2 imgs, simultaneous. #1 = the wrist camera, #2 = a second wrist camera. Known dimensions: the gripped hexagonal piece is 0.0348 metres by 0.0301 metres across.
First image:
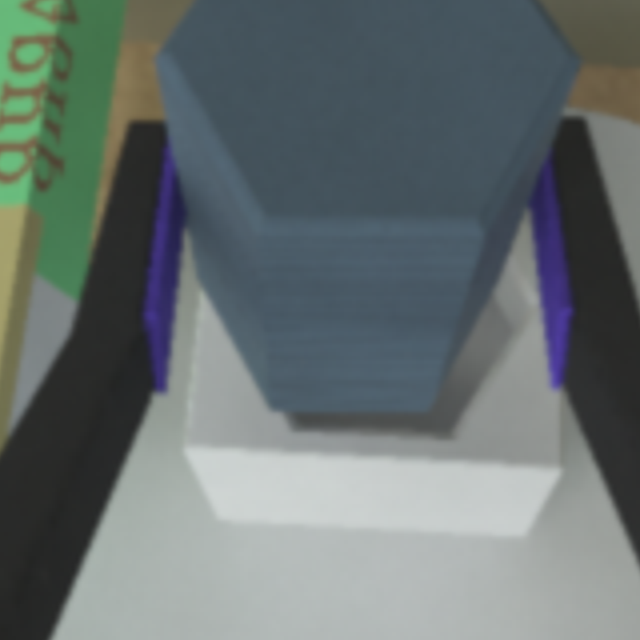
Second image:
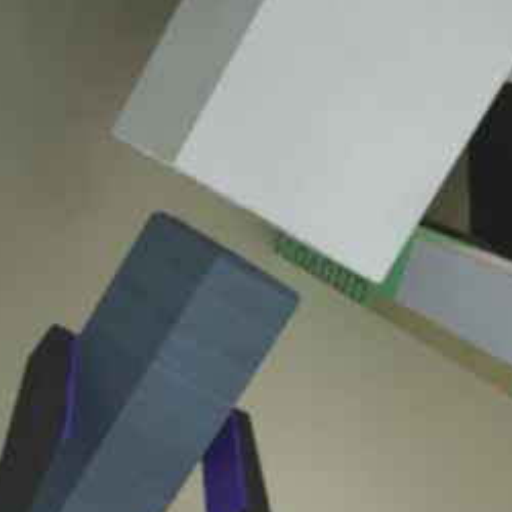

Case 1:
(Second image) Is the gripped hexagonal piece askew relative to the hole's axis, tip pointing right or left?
right
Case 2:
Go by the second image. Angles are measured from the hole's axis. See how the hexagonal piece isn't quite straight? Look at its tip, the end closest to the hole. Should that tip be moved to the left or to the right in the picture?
Left
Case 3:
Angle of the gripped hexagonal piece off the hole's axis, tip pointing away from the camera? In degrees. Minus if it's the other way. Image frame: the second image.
1
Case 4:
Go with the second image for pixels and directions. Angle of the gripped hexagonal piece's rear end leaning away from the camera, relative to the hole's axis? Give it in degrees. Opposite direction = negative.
-1
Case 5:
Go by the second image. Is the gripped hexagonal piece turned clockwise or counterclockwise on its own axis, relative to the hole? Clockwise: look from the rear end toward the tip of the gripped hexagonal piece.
counterclockwise
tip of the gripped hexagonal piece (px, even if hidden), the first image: (349, 281)
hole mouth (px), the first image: (381, 296)
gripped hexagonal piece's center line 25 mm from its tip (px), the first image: (356, 207)
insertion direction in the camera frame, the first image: [-0.02, 0.46, 0.89]
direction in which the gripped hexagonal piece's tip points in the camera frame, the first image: [-0.06, 0.46, 0.89]
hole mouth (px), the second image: (237, 204)
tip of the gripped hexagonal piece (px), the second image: (233, 254)
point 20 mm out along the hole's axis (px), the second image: (183, 299)
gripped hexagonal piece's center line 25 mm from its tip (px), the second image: (162, 367)
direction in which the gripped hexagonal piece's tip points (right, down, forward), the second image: [0.52, -0.84, -0.13]
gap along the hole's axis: 8.2 mm
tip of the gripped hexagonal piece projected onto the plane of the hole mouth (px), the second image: (255, 215)
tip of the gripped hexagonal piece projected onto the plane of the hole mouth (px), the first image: (349, 302)
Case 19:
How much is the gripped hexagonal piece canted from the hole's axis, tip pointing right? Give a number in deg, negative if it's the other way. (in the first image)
-2
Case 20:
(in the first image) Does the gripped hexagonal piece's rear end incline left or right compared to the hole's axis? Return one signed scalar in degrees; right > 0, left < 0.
2
